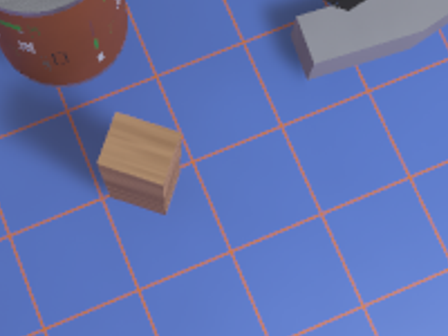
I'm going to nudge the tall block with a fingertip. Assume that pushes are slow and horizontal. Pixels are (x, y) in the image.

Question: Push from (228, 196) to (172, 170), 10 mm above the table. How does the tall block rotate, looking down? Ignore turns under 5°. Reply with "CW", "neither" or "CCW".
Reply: CCW
